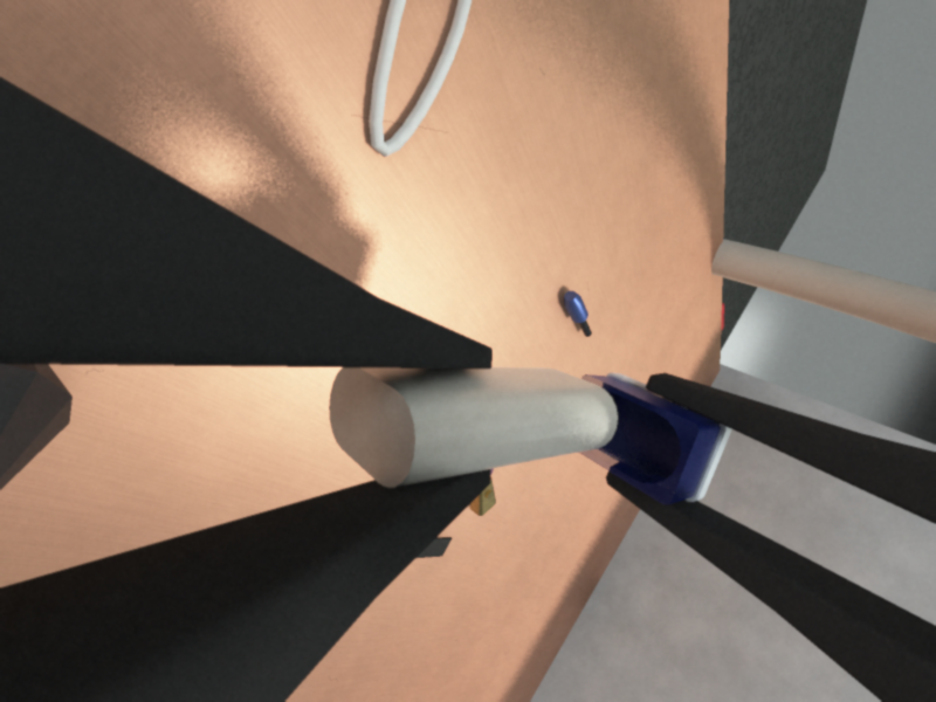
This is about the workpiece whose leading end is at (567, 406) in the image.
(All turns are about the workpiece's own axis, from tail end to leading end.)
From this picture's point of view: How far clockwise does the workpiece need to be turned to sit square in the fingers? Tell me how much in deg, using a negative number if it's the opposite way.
-16
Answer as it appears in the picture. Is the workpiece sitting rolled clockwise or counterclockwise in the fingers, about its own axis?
clockwise
